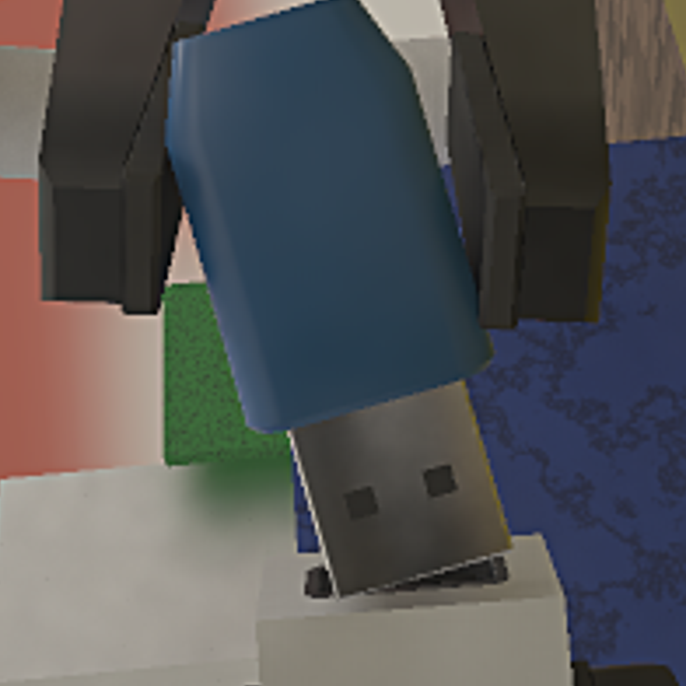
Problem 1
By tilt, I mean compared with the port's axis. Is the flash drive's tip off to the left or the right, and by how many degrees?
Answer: The right, 11°

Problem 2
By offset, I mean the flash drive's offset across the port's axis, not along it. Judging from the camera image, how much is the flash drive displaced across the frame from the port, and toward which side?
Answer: 1.3 mm toward the right

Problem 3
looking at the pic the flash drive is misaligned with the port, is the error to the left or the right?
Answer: to the right

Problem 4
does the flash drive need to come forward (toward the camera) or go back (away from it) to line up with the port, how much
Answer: back, 4.2 mm

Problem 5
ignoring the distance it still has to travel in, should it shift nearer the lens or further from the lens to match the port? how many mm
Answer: further from the lens, 4.2 mm

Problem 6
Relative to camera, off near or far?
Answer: Near
